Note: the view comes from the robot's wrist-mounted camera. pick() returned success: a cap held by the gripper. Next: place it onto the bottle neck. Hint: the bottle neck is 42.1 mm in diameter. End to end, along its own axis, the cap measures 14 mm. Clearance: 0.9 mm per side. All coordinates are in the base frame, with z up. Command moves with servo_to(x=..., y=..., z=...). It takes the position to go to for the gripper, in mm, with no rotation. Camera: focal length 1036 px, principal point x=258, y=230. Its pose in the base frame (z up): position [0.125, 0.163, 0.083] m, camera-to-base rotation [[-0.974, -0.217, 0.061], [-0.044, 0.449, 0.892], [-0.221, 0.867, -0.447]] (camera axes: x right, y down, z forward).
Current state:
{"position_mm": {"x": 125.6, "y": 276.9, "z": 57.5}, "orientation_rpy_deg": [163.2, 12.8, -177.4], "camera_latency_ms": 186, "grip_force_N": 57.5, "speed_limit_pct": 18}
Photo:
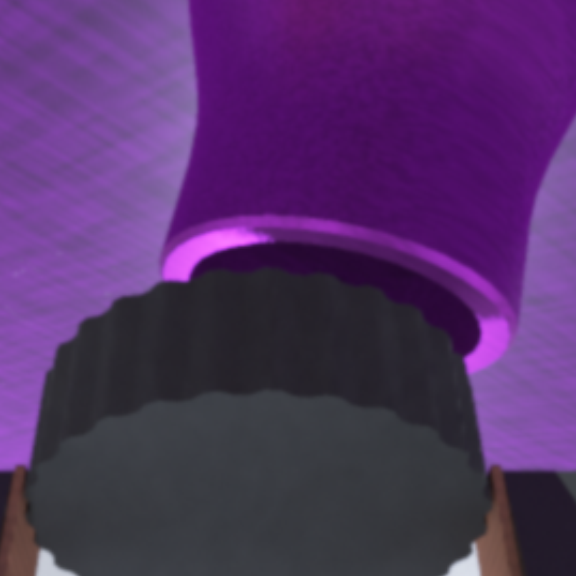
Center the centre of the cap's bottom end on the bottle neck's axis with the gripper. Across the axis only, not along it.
servo_to(x=119.7, y=273.2, z=57.5)
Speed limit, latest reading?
18%
